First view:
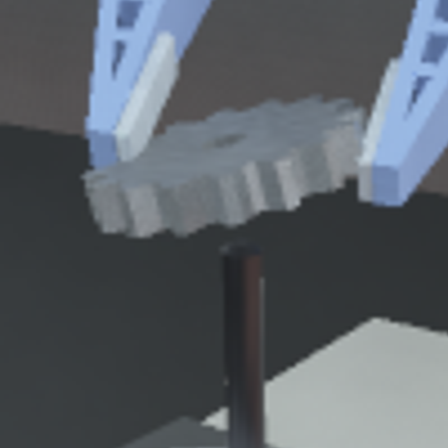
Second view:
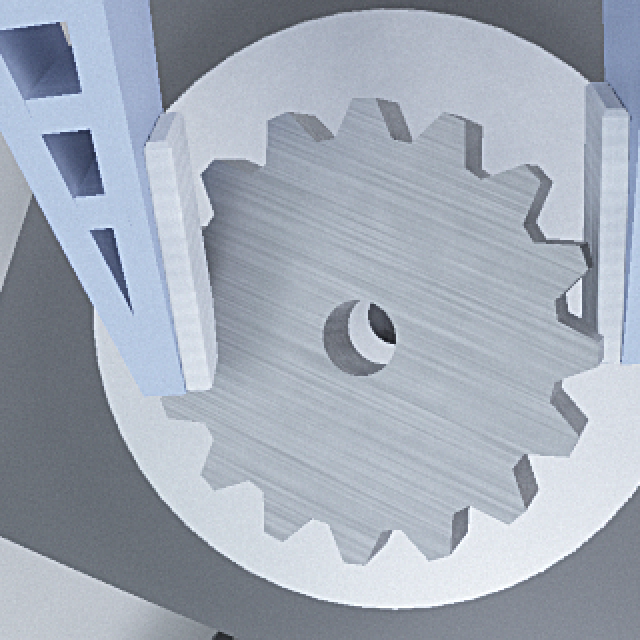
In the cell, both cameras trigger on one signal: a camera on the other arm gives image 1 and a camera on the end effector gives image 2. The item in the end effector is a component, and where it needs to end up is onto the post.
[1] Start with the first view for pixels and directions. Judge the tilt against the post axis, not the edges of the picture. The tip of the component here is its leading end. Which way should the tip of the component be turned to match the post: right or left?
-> Left
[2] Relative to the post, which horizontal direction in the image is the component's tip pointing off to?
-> Right
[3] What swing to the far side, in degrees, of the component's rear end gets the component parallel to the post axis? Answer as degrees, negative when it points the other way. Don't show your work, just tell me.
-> -4
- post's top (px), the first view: (242, 241)
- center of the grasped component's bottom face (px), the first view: (235, 186)
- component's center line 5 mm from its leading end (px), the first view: (227, 155)
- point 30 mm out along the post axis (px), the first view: (238, 48)
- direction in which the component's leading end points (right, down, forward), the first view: [0.22, 0.94, 0.26]
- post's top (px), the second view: (396, 317)
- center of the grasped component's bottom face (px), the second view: (382, 328)
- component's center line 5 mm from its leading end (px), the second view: (366, 334)
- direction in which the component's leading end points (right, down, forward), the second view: [0.33, -0.15, 0.93]
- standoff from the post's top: 8.7 mm
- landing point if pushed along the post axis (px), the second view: (388, 317)
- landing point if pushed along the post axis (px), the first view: (236, 241)
